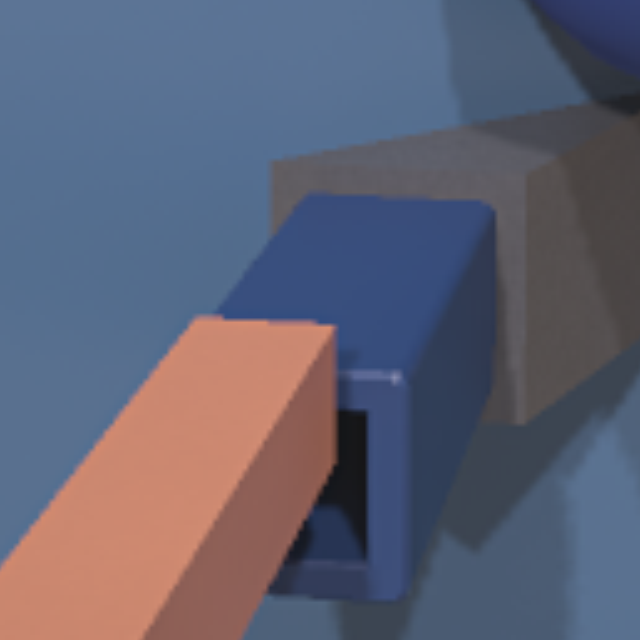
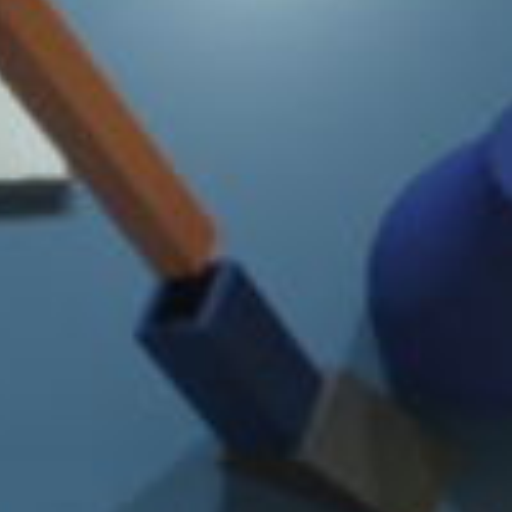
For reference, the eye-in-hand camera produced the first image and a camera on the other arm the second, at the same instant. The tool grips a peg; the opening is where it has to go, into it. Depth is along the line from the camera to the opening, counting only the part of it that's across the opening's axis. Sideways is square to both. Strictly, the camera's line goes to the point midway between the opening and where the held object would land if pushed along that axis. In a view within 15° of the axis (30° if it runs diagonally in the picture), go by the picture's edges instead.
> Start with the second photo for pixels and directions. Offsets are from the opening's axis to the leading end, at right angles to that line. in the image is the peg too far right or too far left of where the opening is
too far right

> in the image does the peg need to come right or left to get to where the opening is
left

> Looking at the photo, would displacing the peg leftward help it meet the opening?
Yes

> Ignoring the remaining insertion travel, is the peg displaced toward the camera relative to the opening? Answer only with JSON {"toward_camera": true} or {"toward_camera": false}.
{"toward_camera": false}

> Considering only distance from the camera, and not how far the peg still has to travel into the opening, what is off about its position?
It is too far from the camera

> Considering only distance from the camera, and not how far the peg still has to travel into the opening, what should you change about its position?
Move it closer to the camera
